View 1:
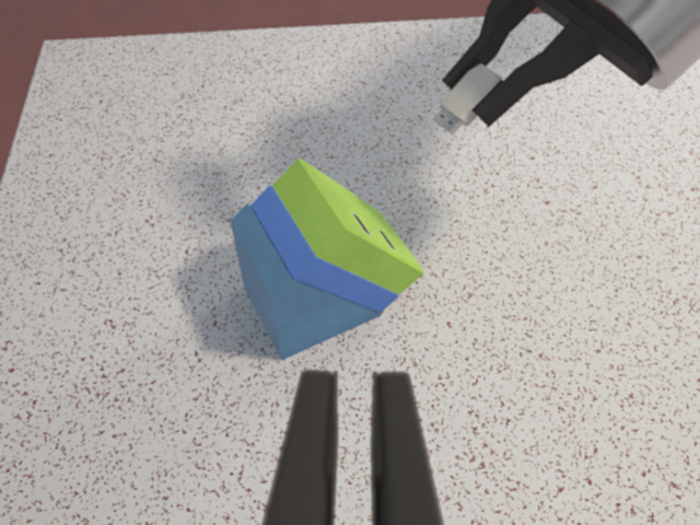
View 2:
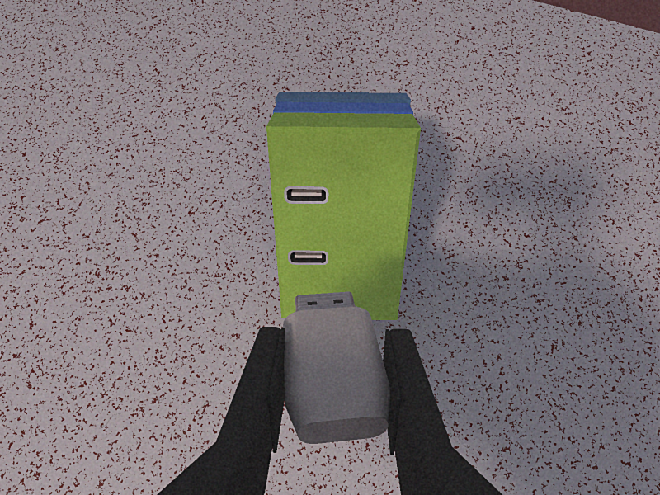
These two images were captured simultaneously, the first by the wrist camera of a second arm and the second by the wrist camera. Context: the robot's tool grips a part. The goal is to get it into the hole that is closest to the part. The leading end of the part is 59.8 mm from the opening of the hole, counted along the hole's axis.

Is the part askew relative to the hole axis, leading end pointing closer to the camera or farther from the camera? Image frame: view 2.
Closer
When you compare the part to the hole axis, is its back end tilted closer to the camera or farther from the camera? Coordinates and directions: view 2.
Farther
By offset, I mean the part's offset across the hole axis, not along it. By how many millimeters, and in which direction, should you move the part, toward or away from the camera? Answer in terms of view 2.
2 mm away from the camera
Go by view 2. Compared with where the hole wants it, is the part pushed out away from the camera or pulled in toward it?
Pulled in
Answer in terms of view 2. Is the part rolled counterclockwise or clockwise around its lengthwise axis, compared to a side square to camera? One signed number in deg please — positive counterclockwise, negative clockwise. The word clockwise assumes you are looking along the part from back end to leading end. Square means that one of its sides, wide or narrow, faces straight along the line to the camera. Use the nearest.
-6
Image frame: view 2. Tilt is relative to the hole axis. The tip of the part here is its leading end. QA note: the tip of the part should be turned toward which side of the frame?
Right
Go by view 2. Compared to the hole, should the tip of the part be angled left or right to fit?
Right.
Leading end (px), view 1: (442, 127)
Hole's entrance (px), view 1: (361, 224)
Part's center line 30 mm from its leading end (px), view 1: (487, 78)
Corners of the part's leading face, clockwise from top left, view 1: (432, 118), (450, 132), (453, 136), (435, 122)
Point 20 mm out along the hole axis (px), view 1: (391, 196)
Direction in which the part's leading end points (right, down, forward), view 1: [-0.67, 0.73, 0.14]
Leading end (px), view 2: (323, 299)
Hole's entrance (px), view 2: (306, 195)
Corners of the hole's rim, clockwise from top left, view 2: (286, 188), (325, 189), (325, 201), (287, 201)
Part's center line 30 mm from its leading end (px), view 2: (340, 414)
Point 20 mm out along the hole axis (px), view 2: (301, 221)
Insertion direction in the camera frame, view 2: [0.02, -0.54, 0.84]
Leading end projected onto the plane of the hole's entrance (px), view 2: (329, 193)
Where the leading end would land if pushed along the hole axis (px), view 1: (352, 212)
